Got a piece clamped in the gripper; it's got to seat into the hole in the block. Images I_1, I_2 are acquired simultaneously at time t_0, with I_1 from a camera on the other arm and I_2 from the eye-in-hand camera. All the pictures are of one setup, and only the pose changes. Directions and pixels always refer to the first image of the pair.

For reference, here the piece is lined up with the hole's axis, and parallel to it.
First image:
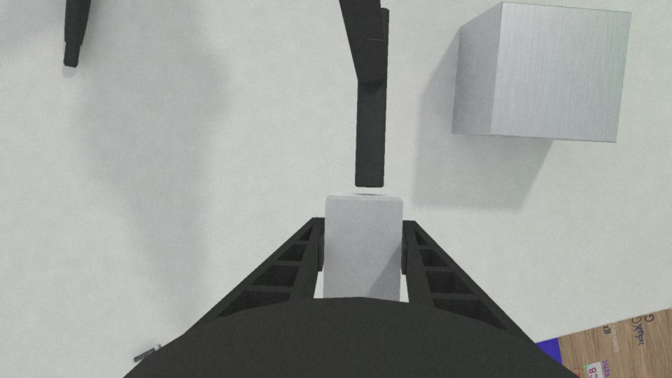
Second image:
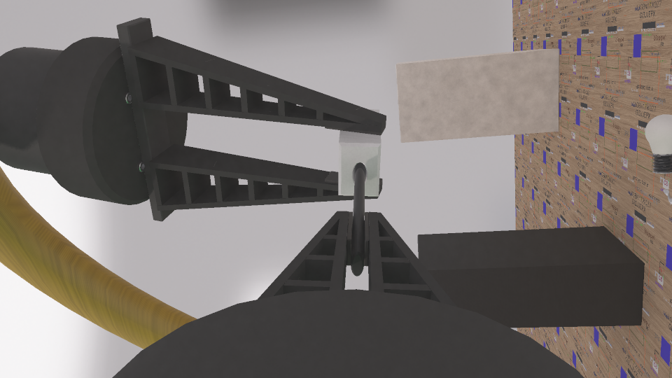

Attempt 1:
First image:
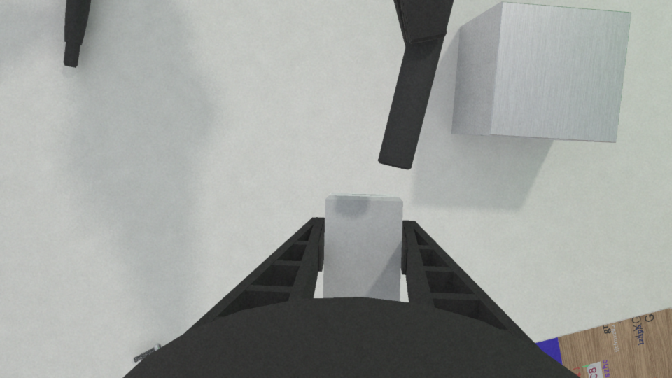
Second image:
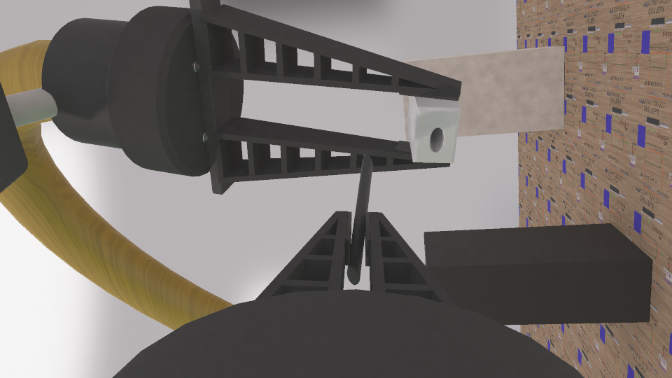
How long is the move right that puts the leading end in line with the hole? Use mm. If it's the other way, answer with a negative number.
-7
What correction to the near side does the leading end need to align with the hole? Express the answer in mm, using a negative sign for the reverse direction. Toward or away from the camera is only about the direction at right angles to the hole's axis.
-27
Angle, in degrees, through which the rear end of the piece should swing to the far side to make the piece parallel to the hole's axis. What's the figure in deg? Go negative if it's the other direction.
4
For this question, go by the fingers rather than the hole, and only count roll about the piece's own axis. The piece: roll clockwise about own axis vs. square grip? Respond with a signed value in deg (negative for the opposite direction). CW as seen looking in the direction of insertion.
-6
